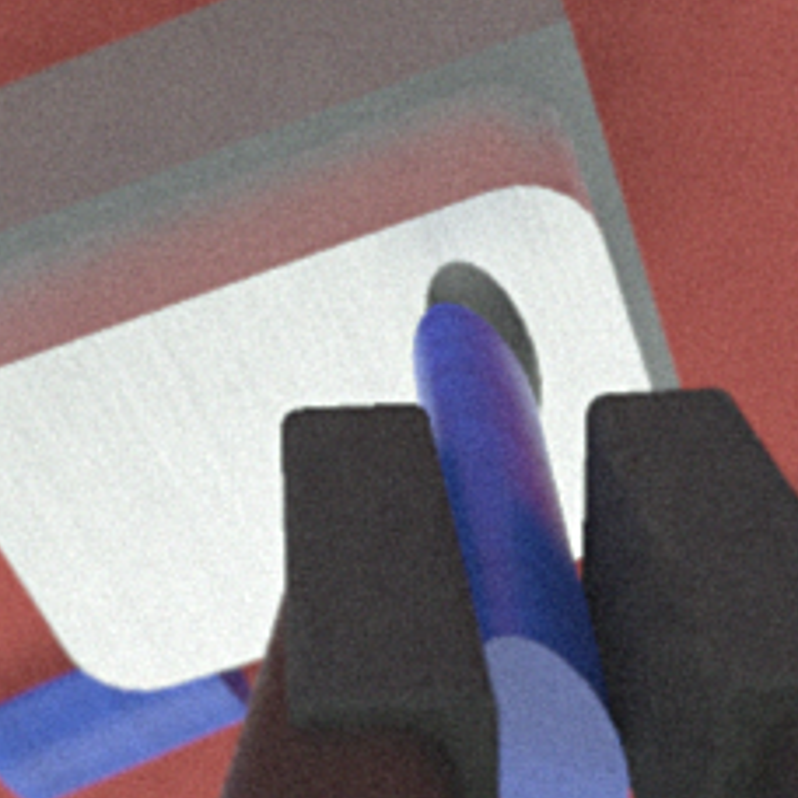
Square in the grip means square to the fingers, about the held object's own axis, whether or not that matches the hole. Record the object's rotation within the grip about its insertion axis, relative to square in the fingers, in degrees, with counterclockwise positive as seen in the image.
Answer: +21°
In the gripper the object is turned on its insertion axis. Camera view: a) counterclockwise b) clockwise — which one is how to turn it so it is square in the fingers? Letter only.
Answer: b
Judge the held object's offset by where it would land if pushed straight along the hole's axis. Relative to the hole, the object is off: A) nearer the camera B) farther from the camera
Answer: A
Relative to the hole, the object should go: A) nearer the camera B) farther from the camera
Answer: B
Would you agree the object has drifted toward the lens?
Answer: Yes
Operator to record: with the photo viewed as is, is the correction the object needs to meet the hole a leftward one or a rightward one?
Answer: Rightward
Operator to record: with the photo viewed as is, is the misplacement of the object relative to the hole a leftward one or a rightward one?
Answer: Leftward
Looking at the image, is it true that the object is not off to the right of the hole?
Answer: Yes
